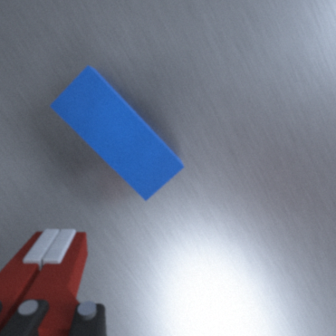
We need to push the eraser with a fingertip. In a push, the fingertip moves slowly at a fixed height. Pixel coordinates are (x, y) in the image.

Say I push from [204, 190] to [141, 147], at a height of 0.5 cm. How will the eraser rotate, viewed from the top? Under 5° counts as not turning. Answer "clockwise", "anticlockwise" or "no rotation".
no rotation

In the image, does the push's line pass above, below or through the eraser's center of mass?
Through it

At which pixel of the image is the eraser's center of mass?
[120, 135]

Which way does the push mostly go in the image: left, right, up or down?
left
